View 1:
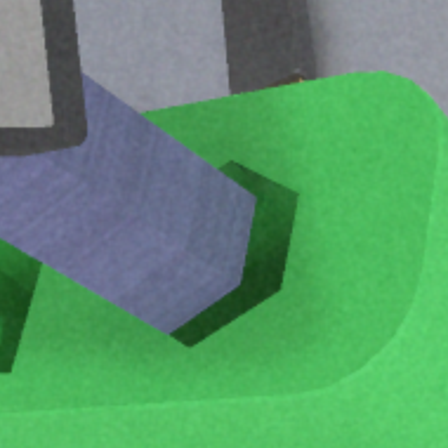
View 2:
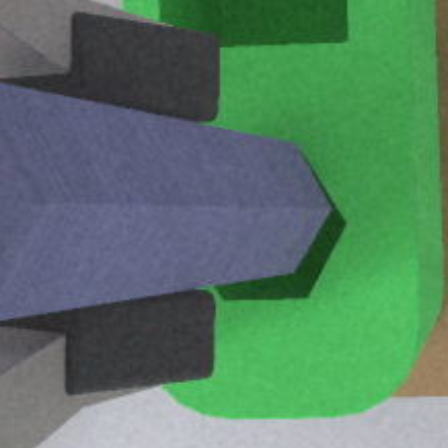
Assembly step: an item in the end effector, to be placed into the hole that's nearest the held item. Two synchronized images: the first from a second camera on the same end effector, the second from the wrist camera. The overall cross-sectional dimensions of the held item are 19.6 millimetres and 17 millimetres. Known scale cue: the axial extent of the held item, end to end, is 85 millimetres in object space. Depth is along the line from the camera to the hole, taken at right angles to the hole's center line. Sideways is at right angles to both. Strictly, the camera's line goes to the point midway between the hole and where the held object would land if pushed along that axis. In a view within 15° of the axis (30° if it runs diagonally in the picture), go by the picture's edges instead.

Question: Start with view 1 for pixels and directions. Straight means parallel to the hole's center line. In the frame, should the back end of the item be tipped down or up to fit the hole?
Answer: up

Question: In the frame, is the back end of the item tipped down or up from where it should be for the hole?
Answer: down

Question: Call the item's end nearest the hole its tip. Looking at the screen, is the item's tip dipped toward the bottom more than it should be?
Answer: No

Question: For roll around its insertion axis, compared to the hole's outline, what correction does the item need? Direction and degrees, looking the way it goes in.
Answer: Counterclockwise 3°

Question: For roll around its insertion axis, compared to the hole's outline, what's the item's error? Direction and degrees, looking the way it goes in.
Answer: Clockwise 3°

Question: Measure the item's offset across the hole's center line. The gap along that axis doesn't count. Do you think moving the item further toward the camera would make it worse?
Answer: No

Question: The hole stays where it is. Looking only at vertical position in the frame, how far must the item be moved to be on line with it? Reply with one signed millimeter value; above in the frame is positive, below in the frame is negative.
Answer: +1.6 mm

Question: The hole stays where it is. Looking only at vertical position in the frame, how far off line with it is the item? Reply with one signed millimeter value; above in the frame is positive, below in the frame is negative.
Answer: -1.6 mm
